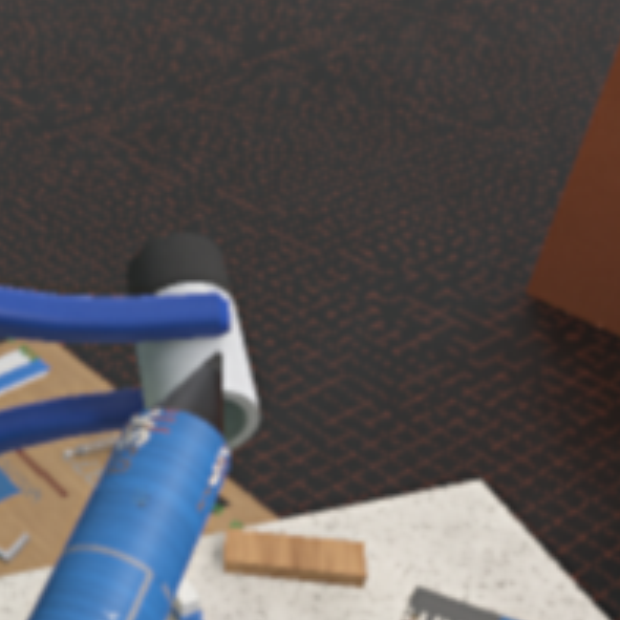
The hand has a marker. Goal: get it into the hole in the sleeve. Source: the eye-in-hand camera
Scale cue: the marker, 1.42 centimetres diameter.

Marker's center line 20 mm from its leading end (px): [171, 457]
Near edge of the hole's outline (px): [197, 398]
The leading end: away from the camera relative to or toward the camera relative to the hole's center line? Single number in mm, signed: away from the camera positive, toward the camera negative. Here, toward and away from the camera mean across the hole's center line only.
-30.0
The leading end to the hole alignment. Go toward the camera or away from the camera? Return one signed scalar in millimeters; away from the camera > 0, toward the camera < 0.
+30.0
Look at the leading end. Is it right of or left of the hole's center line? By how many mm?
4.3 mm right
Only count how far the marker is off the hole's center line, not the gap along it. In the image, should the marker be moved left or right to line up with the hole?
Left
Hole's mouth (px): [203, 425]
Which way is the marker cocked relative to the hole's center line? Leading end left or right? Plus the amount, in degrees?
25° right
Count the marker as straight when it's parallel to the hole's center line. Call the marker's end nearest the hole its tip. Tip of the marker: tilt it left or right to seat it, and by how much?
Left by 25°
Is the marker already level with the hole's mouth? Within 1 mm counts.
No
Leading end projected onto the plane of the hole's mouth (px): [206, 297]
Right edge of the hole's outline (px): [247, 416]
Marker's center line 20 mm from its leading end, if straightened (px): [243, 470]
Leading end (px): [218, 355]
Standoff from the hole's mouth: 11.5 mm
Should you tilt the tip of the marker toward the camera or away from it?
toward
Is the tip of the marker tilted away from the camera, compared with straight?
Yes
